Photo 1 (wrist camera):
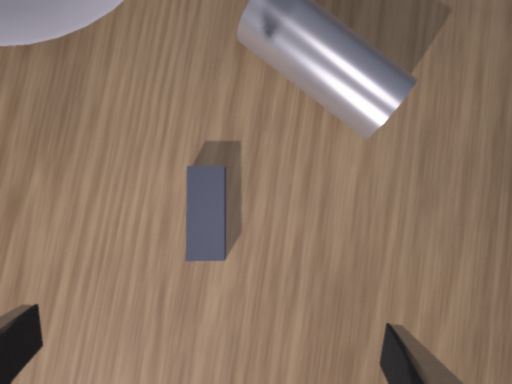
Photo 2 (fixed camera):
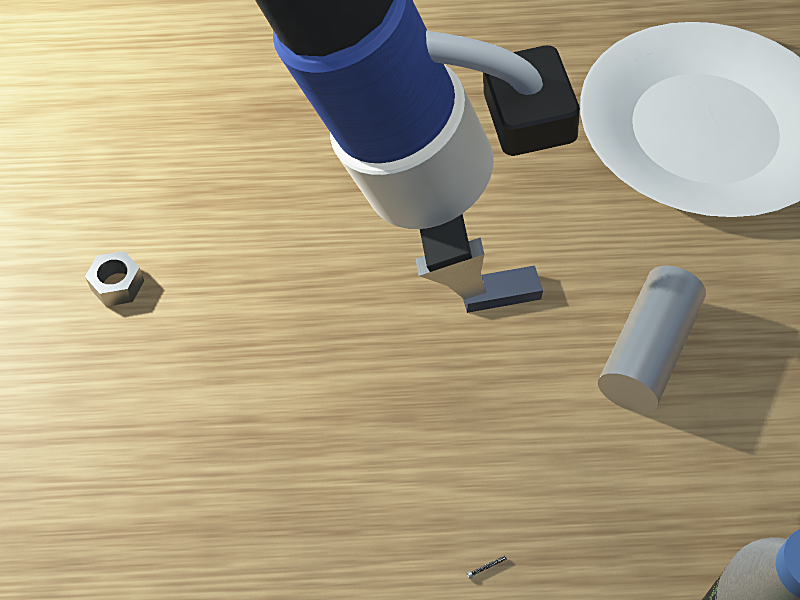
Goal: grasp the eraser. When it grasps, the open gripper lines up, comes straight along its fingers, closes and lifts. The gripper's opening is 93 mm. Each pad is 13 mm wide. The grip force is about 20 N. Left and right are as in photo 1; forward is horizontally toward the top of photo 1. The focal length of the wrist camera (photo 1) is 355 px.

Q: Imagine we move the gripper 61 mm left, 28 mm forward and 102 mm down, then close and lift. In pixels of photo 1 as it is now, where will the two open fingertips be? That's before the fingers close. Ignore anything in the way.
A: (43, 223) and (207, 232)

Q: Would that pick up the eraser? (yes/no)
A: no
